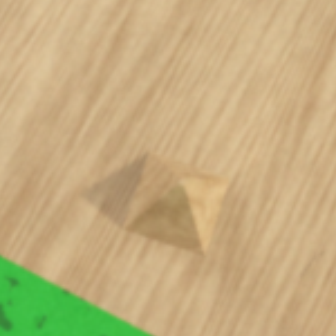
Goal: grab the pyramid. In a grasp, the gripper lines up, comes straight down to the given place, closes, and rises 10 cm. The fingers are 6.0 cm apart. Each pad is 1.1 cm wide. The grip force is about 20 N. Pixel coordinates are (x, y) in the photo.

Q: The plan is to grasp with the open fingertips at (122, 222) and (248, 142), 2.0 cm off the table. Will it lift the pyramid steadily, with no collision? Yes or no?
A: No
